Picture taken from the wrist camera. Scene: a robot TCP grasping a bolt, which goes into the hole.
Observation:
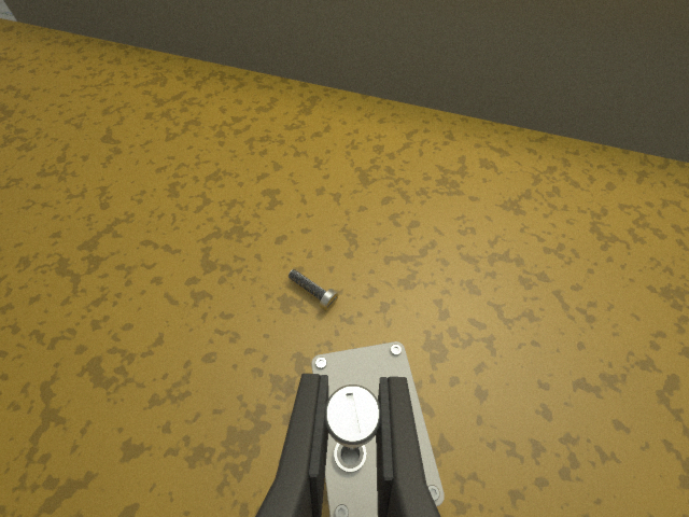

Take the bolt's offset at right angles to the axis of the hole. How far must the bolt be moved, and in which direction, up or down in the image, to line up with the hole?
2.9 mm up

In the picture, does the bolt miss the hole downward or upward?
It misses downward in the picture.

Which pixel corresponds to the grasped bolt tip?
[352, 437]

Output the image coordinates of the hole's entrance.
[350, 453]

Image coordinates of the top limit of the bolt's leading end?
[352, 425]

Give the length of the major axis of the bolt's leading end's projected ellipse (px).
24

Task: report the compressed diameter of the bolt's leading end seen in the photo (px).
22

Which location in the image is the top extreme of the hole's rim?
[350, 442]

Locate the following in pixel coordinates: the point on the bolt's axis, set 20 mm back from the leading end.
[352, 426]

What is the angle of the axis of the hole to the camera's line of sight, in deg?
7

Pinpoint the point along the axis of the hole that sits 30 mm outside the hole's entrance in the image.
[350, 443]

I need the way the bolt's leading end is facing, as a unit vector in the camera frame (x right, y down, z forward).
[0.00, 0.57, 0.82]

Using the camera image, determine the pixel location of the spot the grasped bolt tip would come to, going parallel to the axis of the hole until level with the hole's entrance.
[351, 460]
